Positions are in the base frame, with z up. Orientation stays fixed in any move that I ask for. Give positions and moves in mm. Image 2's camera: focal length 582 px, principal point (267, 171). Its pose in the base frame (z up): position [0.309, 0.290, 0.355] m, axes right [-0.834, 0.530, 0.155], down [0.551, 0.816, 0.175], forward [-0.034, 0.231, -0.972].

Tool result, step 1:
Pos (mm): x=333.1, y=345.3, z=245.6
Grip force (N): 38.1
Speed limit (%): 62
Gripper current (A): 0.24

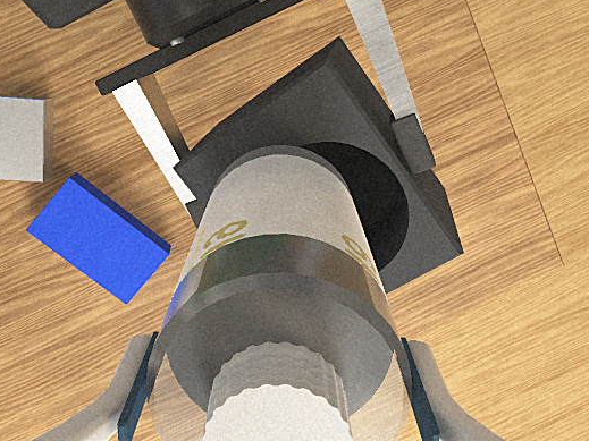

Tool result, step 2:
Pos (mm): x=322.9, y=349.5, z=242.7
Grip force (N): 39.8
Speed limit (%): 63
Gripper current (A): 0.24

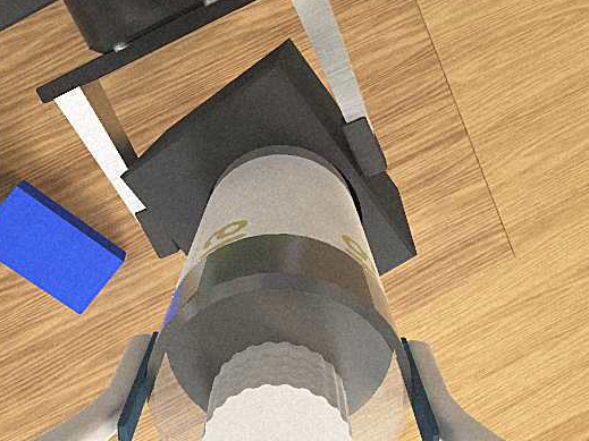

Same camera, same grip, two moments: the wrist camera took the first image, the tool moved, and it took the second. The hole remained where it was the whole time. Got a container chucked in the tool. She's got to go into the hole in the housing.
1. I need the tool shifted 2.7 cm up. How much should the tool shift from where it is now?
x=0.0, y=0.0, z=27.0
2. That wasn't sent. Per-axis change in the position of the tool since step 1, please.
x=-10.2, y=4.2, z=-2.9
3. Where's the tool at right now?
x=322.9, y=349.5, z=242.7
